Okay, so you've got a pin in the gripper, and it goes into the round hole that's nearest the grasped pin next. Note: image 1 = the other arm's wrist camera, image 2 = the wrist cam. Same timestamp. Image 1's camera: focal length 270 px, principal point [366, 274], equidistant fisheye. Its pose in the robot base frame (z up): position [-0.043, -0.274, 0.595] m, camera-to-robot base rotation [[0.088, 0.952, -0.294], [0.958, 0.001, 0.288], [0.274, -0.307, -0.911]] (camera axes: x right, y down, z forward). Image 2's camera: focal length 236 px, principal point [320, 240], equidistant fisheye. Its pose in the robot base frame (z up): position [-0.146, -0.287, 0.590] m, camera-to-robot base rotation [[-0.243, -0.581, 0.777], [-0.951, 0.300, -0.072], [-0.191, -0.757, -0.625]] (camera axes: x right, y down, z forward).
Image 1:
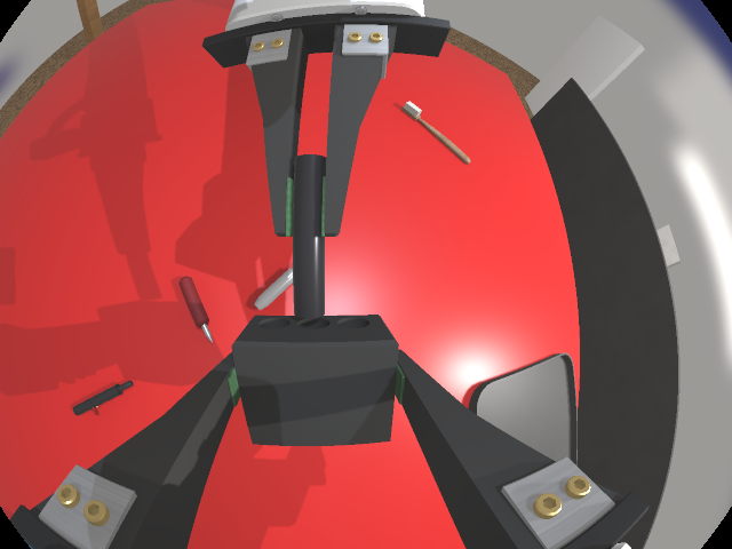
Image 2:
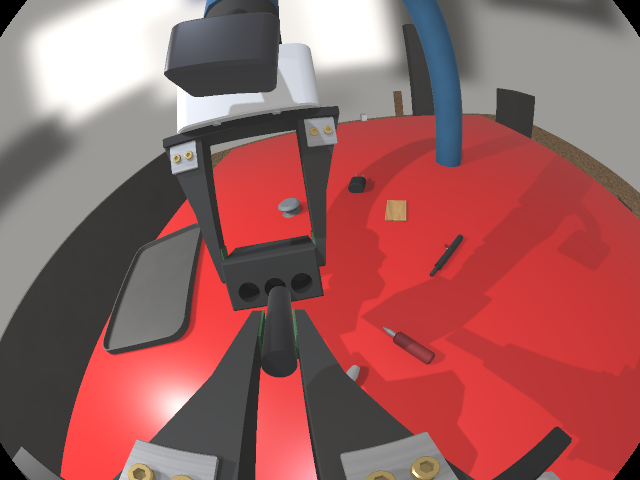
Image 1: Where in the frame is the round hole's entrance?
[313, 323]
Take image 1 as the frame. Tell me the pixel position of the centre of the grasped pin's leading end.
[309, 313]
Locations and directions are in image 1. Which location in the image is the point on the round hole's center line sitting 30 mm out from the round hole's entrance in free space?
[312, 242]
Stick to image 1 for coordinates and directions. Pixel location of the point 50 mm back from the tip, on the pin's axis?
[310, 182]
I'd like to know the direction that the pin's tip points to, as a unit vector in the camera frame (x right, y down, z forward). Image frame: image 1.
[-0.02, 0.99, 0.16]
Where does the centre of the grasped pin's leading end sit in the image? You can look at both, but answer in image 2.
[279, 296]
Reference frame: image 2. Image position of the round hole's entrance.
[275, 288]
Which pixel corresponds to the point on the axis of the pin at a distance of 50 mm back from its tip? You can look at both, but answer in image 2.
[279, 348]
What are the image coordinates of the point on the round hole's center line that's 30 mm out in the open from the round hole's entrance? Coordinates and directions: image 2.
[273, 312]
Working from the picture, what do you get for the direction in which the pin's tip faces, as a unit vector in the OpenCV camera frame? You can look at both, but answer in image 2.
[-0.15, -0.16, 0.97]
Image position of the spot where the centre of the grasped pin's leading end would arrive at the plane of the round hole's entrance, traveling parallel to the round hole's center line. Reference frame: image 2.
[279, 294]
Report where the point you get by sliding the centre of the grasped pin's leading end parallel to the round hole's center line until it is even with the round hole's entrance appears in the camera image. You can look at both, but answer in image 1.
[309, 319]
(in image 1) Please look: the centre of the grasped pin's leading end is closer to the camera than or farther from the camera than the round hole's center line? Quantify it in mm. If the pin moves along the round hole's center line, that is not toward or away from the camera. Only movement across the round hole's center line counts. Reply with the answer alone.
farther, 4.1 mm
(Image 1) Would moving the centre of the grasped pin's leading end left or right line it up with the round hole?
right
